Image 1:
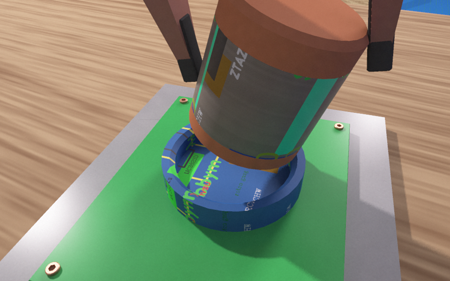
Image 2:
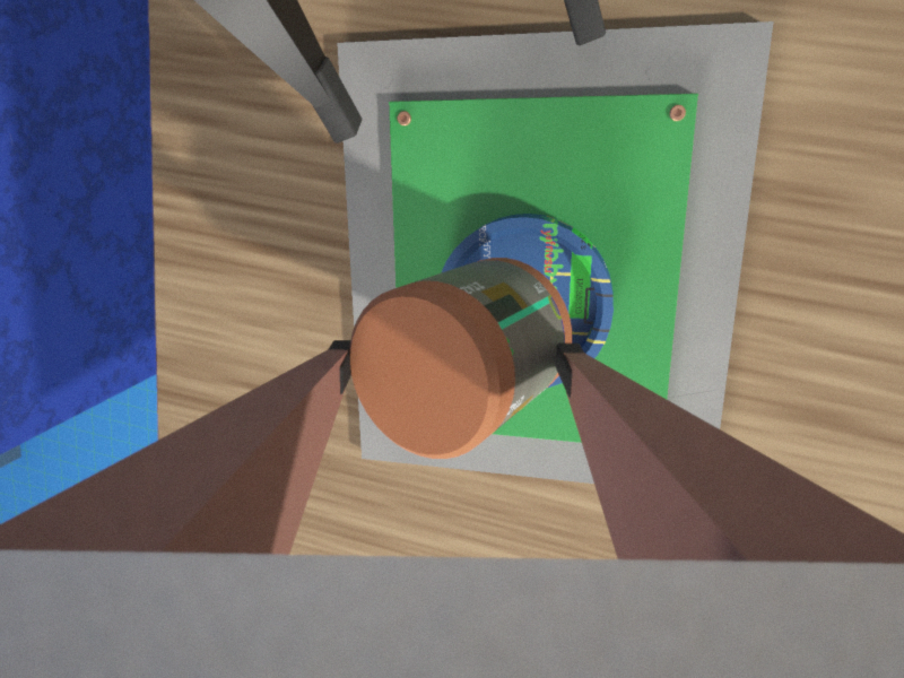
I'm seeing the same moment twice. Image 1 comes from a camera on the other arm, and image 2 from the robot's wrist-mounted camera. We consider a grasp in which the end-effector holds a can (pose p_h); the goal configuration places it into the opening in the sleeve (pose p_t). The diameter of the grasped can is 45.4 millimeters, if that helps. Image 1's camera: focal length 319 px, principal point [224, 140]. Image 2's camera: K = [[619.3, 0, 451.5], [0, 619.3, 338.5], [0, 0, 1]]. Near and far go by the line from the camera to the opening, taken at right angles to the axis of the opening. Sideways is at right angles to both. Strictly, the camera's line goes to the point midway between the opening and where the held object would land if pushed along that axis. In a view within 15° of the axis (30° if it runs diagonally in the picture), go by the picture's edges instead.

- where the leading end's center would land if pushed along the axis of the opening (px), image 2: [511, 317]
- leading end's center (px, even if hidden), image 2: [505, 327]
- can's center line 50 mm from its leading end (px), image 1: [298, 6]
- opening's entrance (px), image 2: [521, 307]
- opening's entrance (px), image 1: [233, 154]
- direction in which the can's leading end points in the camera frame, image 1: [-0.27, 0.68, 0.68]
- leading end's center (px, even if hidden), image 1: [244, 127]
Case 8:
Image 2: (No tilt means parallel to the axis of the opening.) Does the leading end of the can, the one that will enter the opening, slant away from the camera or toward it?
toward
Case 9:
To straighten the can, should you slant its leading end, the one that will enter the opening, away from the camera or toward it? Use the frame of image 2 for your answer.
away
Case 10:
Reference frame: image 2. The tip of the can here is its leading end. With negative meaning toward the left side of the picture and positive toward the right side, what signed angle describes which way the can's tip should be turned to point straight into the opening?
-16°
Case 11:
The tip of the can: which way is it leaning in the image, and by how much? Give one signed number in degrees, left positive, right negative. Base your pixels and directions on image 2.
-16°
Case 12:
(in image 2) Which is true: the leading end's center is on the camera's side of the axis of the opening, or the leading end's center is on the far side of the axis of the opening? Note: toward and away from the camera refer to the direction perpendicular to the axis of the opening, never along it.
far side
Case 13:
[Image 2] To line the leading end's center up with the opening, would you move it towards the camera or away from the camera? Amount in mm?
towards, 4.9 mm
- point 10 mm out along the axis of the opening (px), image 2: [517, 315]
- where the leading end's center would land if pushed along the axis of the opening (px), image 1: [243, 149]
